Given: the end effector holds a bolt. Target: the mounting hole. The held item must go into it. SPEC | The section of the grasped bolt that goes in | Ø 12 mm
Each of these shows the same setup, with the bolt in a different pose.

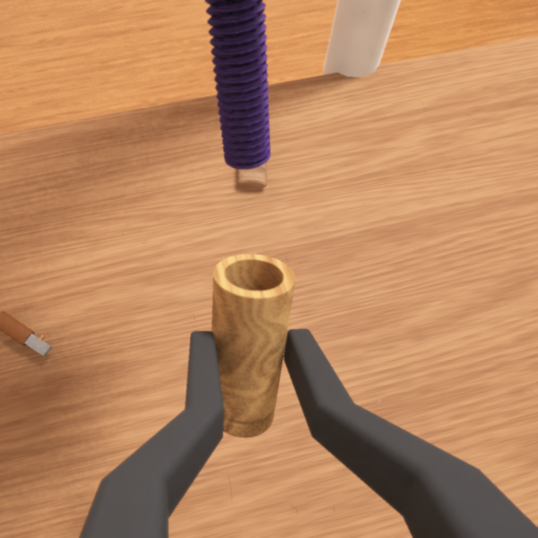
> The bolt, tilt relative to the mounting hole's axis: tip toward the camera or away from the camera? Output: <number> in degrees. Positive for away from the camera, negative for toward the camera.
14
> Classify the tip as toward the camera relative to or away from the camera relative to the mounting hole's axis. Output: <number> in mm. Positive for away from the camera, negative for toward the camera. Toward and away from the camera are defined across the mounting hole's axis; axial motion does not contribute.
24.4
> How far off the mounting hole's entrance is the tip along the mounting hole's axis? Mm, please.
19.3 mm

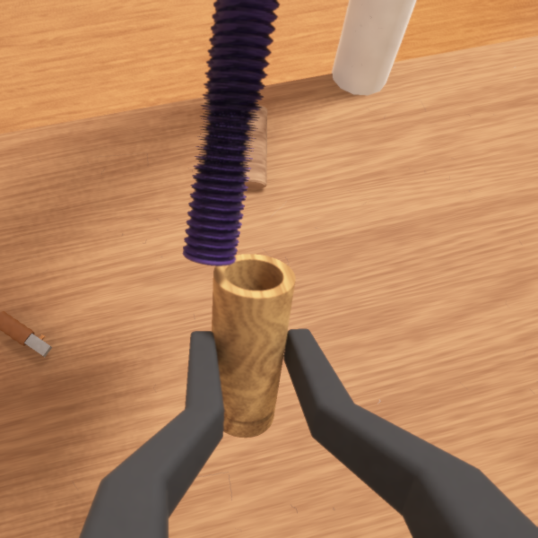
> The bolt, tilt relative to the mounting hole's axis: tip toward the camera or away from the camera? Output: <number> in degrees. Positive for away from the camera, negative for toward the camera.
-15
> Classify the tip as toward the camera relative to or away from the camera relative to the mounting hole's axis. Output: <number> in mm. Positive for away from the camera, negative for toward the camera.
-3.8
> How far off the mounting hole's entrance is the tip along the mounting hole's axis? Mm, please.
5.9 mm

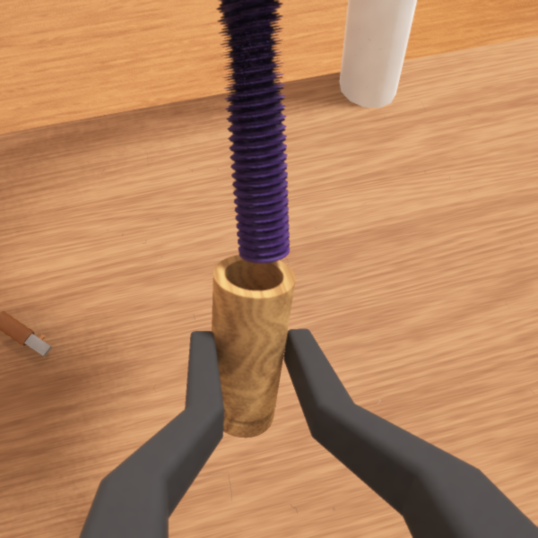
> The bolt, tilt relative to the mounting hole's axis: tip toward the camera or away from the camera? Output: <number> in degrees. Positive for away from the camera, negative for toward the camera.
-5
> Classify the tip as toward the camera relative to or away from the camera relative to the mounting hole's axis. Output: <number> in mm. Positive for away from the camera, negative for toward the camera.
3.8
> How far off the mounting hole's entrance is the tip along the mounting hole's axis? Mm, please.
3.6 mm

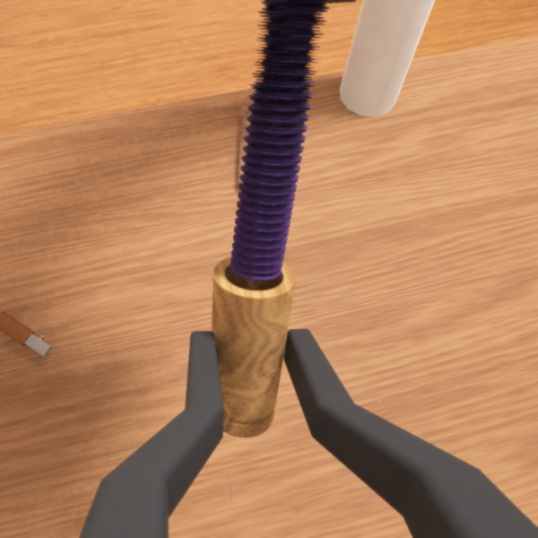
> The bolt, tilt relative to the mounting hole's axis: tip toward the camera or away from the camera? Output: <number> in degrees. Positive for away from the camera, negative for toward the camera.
-4
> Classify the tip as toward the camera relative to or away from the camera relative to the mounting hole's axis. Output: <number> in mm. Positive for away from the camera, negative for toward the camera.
-0.1
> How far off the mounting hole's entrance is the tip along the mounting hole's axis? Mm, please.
1.5 mm

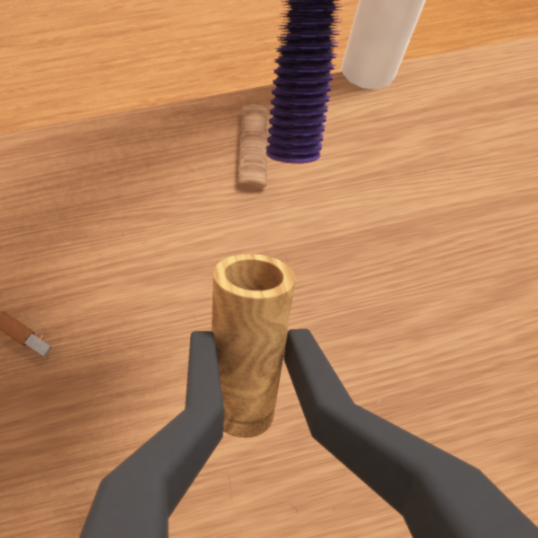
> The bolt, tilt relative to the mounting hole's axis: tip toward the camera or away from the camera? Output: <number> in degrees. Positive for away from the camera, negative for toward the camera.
0
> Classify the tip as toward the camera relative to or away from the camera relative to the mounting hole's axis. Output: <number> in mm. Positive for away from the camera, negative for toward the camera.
11.5
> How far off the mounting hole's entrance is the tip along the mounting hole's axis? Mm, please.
24.2 mm

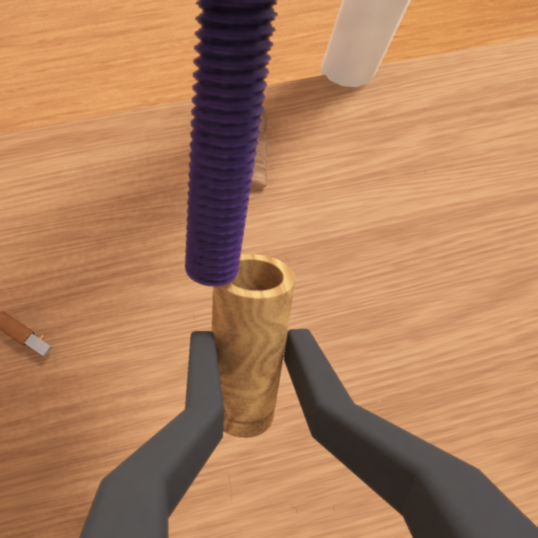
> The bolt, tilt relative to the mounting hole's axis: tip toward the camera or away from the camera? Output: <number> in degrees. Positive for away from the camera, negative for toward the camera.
8
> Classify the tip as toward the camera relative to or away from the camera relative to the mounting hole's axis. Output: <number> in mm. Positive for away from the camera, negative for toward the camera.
-4.5
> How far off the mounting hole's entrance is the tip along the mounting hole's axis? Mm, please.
3.3 mm
